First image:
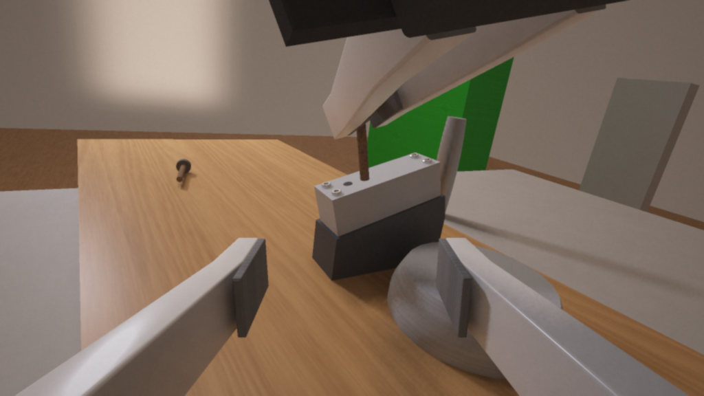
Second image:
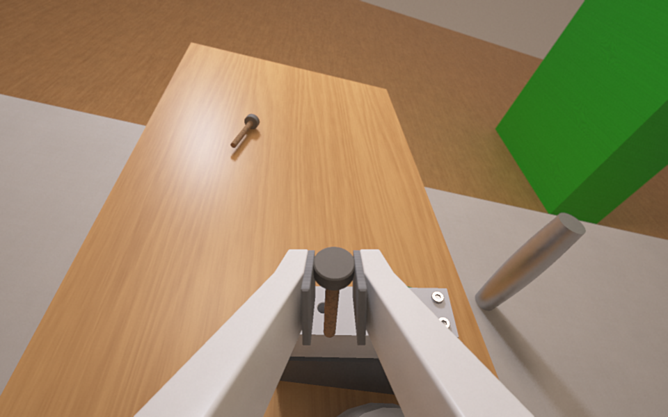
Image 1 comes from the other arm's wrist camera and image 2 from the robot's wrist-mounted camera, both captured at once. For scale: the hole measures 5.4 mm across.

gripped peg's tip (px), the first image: (364, 179)
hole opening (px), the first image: (348, 183)
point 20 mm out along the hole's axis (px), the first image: (343, 150)
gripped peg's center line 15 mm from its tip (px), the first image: (362, 152)
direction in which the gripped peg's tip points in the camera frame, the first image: [0.08, 0.90, 0.42]
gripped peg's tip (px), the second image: (329, 331)
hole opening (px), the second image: (323, 307)
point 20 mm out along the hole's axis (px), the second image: (322, 282)
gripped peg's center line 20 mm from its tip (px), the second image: (331, 306)
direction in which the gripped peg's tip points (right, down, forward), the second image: [-0.04, 0.72, 0.69]
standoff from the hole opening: 6.5 mm
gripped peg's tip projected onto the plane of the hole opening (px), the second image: (329, 338)
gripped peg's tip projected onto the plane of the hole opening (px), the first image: (365, 190)
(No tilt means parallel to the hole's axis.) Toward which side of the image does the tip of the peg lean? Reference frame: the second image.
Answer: Left
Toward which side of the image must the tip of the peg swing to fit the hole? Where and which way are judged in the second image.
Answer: Right
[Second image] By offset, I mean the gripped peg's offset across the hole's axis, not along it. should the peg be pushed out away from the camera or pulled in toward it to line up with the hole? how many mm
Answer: pushed out away from the camera, 14.6 mm
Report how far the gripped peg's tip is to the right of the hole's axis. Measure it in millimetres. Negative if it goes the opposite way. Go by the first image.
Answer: 9.5
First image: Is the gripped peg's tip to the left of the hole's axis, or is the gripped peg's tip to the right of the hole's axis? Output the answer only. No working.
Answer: right
